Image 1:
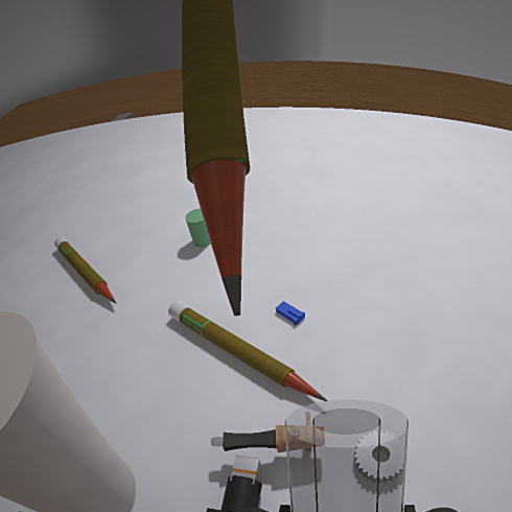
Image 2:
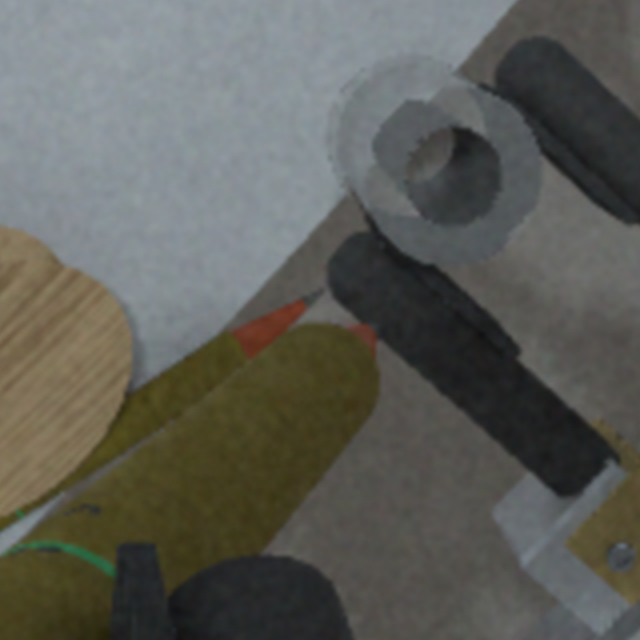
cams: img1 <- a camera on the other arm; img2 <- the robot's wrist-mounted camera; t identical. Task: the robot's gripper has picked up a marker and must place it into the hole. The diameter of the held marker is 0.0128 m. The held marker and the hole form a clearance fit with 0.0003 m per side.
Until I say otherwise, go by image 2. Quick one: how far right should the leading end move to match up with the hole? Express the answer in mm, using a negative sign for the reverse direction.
12.5
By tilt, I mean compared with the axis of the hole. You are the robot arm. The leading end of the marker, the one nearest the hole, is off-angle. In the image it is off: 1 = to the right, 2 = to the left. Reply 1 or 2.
1
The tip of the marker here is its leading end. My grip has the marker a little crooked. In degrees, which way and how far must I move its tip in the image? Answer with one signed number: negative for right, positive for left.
17°
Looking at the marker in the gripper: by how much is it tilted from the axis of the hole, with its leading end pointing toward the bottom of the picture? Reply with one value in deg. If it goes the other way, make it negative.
1
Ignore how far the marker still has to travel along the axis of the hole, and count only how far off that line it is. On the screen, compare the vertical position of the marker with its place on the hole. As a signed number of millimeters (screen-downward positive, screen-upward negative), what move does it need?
-15.7 mm
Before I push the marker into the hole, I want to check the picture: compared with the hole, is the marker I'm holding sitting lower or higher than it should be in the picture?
lower
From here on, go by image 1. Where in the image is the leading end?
(237, 315)
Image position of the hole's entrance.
(346, 420)
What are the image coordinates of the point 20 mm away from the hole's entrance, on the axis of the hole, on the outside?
(346, 318)
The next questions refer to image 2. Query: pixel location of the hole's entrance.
(454, 176)
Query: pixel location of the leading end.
(372, 327)
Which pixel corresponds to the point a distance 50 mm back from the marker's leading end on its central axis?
(271, 431)
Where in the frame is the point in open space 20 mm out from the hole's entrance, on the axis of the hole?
(479, 198)
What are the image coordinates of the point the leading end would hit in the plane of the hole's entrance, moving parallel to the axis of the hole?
(356, 292)
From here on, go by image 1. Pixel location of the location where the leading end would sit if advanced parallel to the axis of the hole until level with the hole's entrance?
(245, 421)
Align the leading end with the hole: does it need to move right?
Yes
